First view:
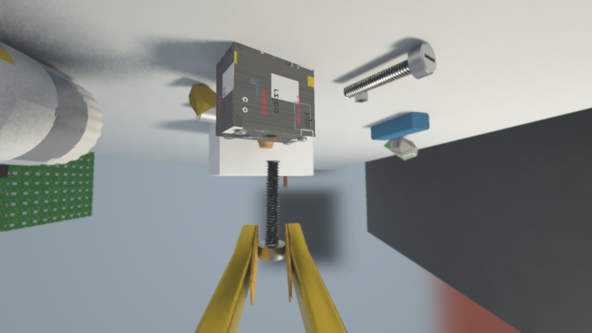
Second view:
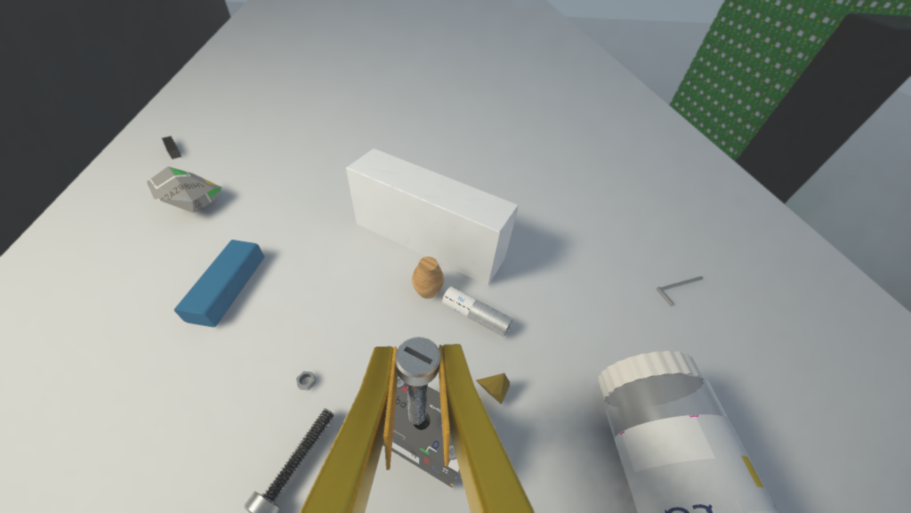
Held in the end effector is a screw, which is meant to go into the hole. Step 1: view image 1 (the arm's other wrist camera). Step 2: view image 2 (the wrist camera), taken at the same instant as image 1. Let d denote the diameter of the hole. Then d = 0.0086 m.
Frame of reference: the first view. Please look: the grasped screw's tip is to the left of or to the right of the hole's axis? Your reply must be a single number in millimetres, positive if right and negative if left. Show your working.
Tip at [273, 160], hole at [269, 136]
Gap along the axis ≈ 14.0 mm
Pushed straight in, it lands at [272, 135]
Its miss has a component of 3.7 px right
Scale that way ≈ 1.81 px/mm
Offset = 3.7 / 1.81 = 2.0 mm
Answer: 2.0

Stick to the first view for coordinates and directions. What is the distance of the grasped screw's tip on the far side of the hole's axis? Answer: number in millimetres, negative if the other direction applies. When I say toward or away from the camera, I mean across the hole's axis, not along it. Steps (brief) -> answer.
The first view: tip at [273, 160], hole at [269, 136]
The second view: tip at [416, 415], hole at [421, 420]
Let g be the gap along the axis, d the offset away from the first view's camera, and s the offset to the right in the first view
s ≈ 2.0 mm
In the first view it looks 13.3 mm out along the axis: 0.98 g + 0.19 d = 13.3
In the second view it looks 2.0 mm out along the axis: 0.29 g + 0.96 d + 0.02 s = 2.0
Solving: g = 14.0 mm, d = -2.2 mm
Answer: -2.2

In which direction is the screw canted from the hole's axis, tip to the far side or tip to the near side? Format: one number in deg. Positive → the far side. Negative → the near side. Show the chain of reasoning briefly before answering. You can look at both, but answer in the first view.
Tip at [273, 160]
50 mm back along its center line: [271, 252]
If it were straight, that would be at [273, 254]
The difference has a component of 1.6 px to the far side
At about 0.59 px/mm, that's 1.6 / 0.59 = 2.7 mm
Its tail end leans asin(2.7 / 50) = 3° that way, so its tip points to the near side
Answer: -3
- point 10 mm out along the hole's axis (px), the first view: [269, 153]
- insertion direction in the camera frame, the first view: [-0.01, -1.00, 0.06]
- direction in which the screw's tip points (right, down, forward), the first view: [0.01, -1.00, 0.01]
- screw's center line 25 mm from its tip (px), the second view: [417, 390]
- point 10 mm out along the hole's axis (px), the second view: [421, 413]
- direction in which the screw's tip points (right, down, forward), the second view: [-0.09, 0.71, 0.70]
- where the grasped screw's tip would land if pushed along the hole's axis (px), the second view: [417, 425]
